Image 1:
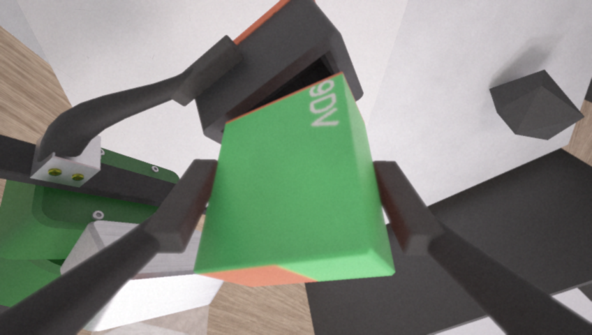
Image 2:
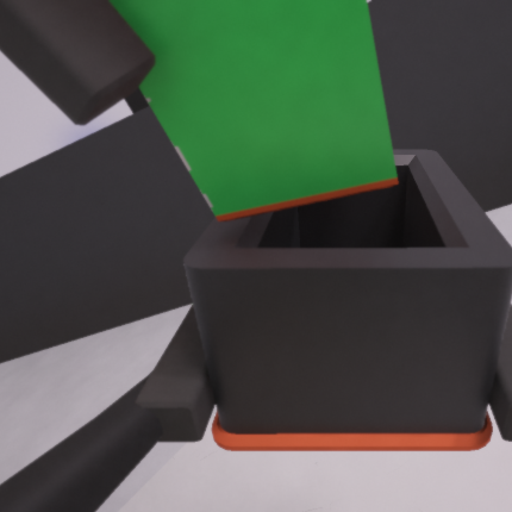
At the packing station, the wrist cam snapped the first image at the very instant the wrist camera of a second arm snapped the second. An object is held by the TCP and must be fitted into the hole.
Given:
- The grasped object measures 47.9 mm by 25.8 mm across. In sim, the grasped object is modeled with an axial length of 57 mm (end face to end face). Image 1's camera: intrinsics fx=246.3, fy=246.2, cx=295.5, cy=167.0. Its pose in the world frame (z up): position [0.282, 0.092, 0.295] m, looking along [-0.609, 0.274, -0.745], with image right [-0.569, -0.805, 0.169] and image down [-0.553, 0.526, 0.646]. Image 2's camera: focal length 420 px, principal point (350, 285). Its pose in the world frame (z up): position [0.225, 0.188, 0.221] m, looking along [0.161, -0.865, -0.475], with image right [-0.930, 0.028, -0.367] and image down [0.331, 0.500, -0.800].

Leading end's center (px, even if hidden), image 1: (295, 120)
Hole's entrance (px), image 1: (289, 112)
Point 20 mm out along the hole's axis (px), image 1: (307, 147)
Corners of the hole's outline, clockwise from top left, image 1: (227, 130), (326, 56), (346, 96), (263, 153)
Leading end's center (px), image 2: (313, 125)
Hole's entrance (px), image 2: (351, 187)
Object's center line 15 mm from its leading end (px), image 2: (284, 34)
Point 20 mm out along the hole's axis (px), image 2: (351, 67)
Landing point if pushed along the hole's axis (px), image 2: (315, 185)
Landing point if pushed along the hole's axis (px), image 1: (285, 102)
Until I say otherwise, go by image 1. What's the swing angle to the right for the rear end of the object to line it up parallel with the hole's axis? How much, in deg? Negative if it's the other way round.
20
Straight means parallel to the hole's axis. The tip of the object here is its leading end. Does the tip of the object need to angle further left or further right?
Further left
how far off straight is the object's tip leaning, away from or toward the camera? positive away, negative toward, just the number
+10°
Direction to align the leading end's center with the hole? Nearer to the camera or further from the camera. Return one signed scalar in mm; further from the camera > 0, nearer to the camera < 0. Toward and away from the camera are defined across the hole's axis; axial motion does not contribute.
7.0
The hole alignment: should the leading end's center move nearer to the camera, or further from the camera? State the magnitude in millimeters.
Further, 7.0 mm
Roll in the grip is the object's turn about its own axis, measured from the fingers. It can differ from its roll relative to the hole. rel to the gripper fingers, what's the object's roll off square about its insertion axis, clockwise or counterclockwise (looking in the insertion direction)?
counterclockwise
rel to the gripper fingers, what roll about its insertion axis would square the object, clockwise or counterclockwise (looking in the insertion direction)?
clockwise
